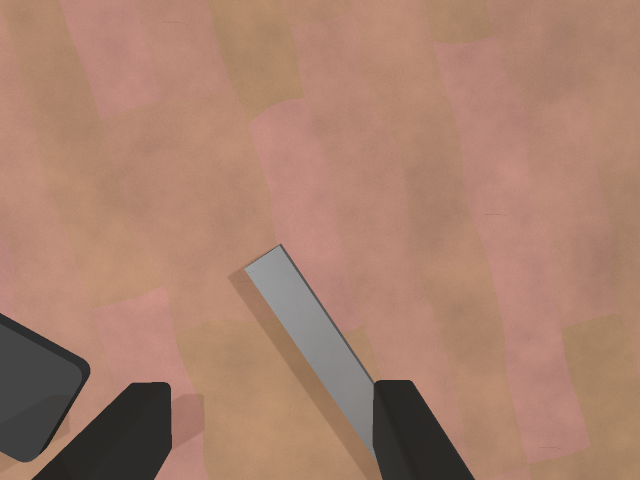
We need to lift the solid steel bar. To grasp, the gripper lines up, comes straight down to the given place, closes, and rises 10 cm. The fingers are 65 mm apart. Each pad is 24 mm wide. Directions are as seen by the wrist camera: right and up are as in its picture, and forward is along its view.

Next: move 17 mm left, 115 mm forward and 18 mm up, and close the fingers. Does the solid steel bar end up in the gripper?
No.
